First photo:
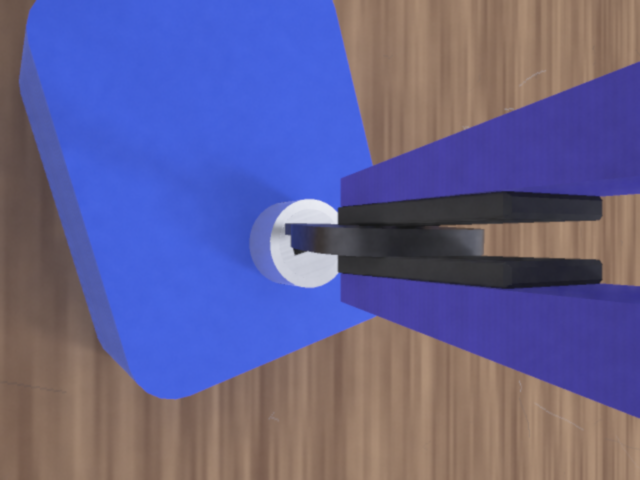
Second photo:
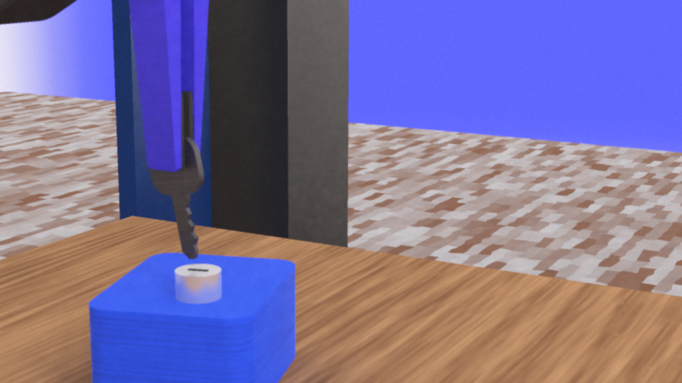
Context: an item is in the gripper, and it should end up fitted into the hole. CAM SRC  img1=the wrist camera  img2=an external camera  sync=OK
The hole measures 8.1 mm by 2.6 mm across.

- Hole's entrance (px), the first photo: (310, 243)
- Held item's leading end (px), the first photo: (299, 228)
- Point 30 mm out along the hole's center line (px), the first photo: (403, 244)
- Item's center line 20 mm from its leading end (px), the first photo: (338, 233)
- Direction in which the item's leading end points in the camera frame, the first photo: [-0.33, -0.05, 0.94]
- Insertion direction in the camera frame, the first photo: [-0.48, 0.00, 0.88]
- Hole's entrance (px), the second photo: (198, 270)
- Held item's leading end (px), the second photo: (193, 258)
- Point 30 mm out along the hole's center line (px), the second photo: (196, 192)
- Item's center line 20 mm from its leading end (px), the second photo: (183, 207)
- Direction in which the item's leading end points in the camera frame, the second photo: [0.16, 0.97, 0.18]
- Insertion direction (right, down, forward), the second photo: [-0.01, 0.98, 0.22]
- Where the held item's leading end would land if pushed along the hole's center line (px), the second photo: (193, 266)
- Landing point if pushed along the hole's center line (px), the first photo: (292, 228)
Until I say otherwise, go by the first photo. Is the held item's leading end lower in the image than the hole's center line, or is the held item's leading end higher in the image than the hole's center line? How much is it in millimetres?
2.9 mm higher
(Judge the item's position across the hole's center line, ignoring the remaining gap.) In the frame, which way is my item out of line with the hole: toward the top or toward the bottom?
top
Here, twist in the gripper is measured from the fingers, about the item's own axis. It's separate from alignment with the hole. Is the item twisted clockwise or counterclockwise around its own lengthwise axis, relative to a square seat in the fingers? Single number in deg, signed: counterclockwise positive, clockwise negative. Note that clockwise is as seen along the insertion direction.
0
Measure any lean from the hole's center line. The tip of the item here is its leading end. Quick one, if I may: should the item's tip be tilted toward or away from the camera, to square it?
Toward
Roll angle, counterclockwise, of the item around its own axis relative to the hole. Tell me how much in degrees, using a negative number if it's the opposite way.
-16
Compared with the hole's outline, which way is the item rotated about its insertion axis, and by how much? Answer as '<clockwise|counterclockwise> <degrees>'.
clockwise 16
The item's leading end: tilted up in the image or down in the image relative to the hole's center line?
Up
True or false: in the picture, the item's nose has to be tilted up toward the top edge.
False
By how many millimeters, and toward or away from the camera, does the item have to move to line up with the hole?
4.0 mm away from the camera.
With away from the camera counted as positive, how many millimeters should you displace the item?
4.0 mm
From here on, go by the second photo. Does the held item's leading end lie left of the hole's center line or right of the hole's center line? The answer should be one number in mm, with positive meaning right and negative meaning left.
-1.6
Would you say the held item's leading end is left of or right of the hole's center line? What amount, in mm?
1.6 mm left
